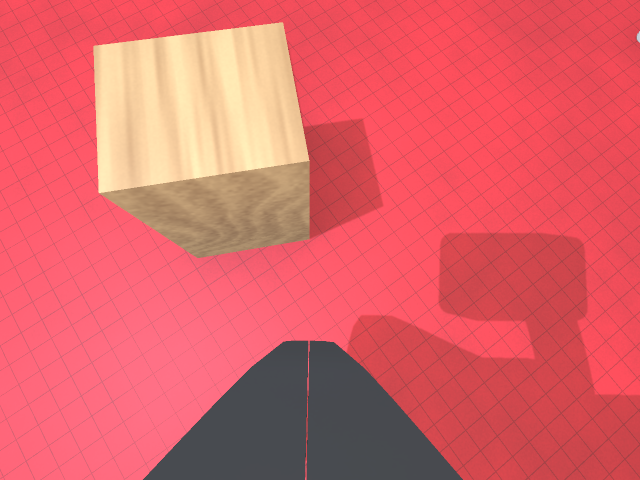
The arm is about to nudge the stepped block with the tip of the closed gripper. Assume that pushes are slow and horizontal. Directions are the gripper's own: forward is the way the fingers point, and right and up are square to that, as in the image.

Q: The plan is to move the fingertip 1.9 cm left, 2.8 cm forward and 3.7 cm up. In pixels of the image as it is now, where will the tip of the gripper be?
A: (243, 164)

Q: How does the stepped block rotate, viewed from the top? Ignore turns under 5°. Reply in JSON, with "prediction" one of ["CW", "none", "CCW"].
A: {"prediction": "none"}

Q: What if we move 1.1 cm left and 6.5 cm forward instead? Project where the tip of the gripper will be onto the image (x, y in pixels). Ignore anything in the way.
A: (283, 237)

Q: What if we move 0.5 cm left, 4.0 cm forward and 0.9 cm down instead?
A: (295, 290)

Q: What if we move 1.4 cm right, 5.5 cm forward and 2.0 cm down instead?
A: (345, 295)
